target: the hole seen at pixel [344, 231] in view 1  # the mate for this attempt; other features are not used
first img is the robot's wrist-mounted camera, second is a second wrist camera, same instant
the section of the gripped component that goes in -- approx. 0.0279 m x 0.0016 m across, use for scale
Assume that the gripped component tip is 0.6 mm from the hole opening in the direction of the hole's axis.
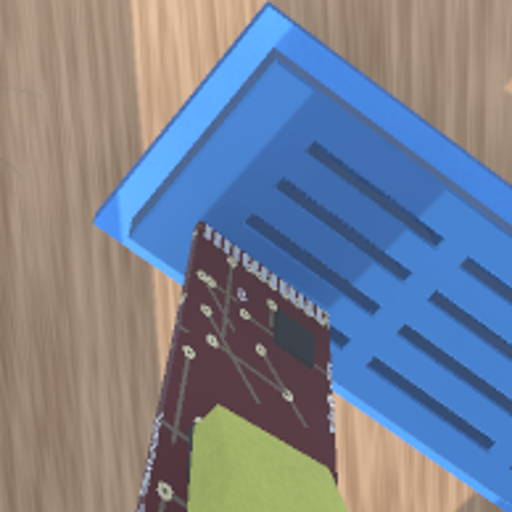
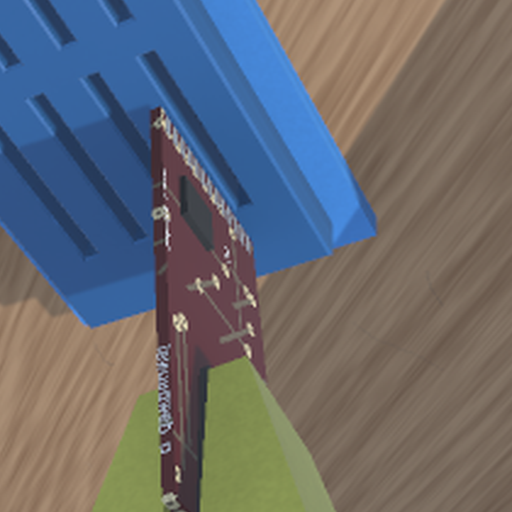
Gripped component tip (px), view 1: (262, 269)
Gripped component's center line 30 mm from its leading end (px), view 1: (253, 401)
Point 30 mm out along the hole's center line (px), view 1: (376, 343)
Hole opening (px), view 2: (90, 173)
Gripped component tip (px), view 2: (203, 179)
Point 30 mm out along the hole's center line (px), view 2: (63, 335)
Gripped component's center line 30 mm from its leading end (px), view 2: (215, 339)
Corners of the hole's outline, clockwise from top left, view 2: (28, 100), (42, 95), (147, 238), (134, 243)
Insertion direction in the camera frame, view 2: [0.05, -0.75, 0.66]
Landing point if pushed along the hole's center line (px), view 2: (203, 176)
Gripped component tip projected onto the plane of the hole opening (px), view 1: (262, 267)
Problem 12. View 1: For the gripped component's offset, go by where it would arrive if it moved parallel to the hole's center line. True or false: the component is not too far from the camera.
False
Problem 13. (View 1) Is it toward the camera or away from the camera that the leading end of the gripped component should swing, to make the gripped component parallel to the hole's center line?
Away
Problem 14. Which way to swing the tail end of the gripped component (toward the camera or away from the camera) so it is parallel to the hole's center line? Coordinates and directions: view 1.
Toward
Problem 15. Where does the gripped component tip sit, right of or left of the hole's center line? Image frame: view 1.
Left
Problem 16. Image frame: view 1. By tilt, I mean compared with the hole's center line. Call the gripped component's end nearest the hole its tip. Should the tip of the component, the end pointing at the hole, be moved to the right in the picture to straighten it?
No
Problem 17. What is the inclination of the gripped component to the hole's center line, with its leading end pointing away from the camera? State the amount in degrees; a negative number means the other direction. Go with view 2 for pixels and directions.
2
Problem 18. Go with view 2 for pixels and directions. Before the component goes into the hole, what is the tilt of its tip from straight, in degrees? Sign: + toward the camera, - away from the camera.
-2°
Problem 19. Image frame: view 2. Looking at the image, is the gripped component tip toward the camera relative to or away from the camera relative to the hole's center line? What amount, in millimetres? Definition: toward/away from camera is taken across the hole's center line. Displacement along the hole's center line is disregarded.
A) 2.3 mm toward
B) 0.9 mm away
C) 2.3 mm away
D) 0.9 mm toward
A
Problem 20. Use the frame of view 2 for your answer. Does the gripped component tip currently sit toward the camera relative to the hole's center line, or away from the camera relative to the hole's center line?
Toward
